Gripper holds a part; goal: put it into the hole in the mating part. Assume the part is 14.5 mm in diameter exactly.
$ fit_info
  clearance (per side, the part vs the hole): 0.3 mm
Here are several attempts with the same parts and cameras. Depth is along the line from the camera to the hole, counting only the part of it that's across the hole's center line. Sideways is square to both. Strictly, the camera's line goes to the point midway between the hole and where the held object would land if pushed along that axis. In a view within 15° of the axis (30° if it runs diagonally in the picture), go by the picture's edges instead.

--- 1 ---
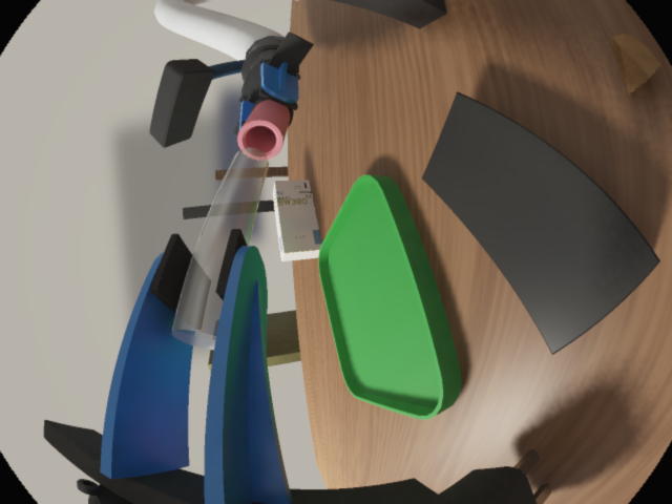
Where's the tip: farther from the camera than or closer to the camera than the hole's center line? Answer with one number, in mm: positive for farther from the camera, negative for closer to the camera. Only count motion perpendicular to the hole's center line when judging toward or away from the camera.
0
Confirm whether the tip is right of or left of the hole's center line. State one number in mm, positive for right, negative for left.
0
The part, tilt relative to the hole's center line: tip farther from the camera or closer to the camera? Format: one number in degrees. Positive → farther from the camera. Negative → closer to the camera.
0
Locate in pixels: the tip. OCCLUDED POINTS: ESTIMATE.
x=251, y=162
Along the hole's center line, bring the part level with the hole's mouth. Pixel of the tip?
x=260, y=141
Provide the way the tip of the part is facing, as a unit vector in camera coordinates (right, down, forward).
[-0.05, -0.80, 0.60]

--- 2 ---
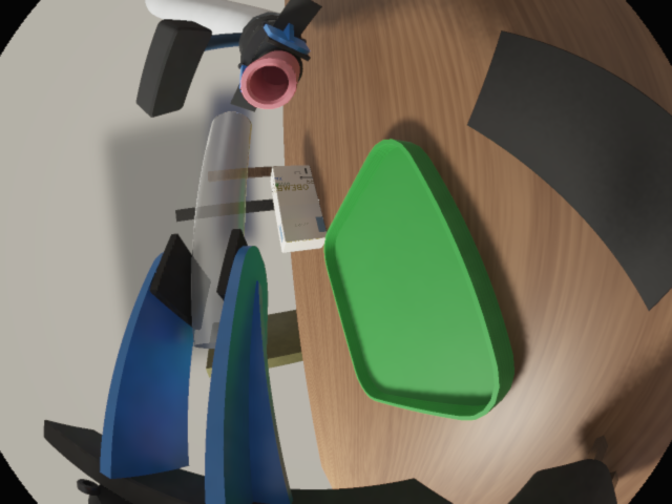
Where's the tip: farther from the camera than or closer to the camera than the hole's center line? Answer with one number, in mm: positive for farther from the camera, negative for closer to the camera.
15
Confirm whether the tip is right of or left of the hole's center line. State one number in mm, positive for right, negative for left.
-3
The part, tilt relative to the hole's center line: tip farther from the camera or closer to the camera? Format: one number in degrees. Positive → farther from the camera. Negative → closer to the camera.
-17
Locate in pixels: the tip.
x=232, y=125
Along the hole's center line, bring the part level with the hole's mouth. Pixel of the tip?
x=241, y=110
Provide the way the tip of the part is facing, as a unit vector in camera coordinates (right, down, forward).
[-0.09, -0.97, 0.24]
